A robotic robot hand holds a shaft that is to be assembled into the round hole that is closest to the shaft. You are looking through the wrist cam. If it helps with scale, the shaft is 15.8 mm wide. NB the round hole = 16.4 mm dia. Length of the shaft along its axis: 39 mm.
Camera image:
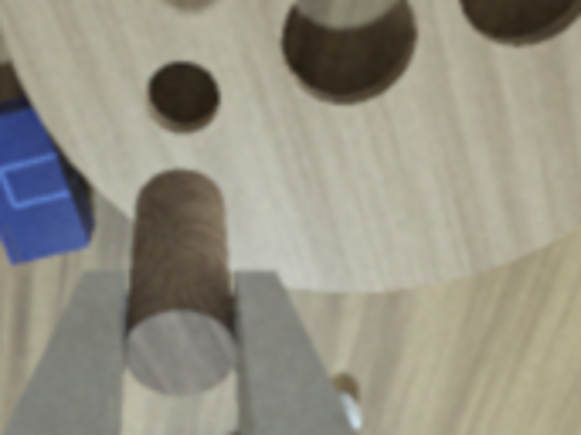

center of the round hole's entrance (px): (182, 98)
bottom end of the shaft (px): (180, 208)
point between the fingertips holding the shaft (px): (180, 294)
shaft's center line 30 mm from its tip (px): (180, 315)
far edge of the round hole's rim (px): (177, 134)
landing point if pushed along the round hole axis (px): (189, 126)
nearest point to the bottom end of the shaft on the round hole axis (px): (170, 175)
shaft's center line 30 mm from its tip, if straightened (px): (169, 294)
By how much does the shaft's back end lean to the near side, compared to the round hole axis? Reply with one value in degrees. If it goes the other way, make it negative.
-7
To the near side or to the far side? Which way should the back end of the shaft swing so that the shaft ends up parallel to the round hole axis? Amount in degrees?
near side, 7°
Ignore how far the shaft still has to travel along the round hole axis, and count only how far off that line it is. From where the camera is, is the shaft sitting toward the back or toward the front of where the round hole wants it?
back
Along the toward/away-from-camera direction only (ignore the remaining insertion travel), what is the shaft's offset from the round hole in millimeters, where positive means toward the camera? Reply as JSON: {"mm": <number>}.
{"mm": -6}
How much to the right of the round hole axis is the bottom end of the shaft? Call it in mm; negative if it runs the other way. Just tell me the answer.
2
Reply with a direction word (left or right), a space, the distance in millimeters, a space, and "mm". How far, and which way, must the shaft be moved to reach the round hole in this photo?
left 2 mm
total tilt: 8°
